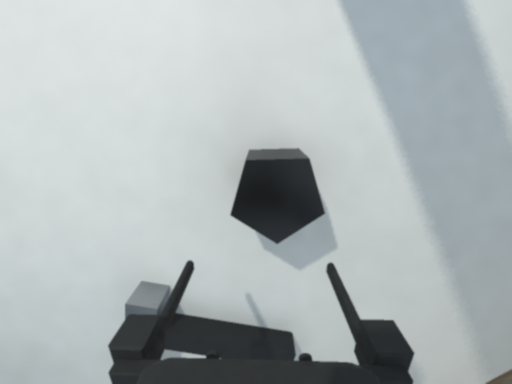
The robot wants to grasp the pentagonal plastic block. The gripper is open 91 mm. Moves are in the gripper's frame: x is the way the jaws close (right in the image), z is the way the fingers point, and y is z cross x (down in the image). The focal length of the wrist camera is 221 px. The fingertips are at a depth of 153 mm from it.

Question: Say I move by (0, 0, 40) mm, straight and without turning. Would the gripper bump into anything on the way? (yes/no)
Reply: no

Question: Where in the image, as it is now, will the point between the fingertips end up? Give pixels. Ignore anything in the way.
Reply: (260, 235)

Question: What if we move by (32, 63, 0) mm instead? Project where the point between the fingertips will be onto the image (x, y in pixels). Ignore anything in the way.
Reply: (299, 332)

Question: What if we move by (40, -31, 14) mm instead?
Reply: (317, 216)

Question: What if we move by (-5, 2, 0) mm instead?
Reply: (252, 268)
